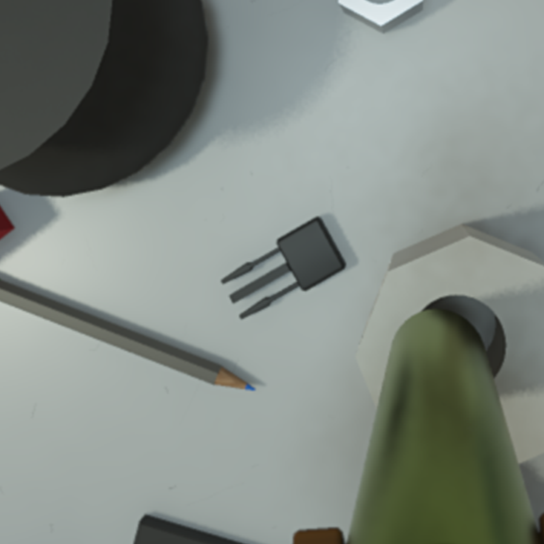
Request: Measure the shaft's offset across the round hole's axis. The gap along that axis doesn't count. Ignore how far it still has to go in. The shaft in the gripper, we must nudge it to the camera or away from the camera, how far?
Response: To the camera, 3.1 mm.

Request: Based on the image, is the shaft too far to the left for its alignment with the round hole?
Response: Yes

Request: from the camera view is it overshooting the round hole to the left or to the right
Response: to the left

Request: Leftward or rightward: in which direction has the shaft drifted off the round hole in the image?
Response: Leftward
